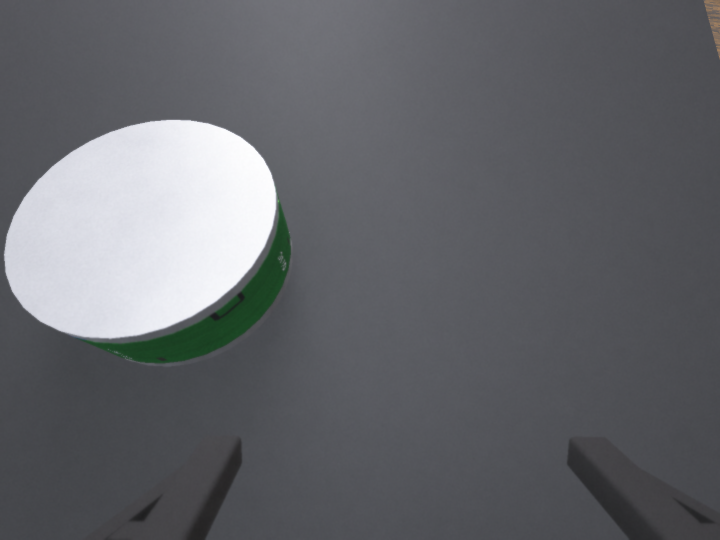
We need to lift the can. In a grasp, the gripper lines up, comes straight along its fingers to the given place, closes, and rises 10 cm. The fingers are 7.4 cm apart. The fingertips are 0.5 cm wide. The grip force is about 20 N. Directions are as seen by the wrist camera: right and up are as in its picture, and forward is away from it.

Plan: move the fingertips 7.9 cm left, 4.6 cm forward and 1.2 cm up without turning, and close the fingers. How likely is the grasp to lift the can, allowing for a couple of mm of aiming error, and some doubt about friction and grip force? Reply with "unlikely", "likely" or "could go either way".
unlikely

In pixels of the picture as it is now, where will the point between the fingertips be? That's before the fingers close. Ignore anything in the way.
[163, 351]

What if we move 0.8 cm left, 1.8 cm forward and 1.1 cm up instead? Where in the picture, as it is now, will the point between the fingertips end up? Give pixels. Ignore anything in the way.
[366, 377]

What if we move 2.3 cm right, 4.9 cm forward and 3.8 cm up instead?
[453, 277]

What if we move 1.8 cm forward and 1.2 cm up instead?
[396, 373]

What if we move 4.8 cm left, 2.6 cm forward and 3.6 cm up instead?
[233, 286]

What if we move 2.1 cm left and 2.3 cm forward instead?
[322, 412]

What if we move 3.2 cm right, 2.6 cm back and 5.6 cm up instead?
[621, 178]

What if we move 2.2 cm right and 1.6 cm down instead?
[501, 520]
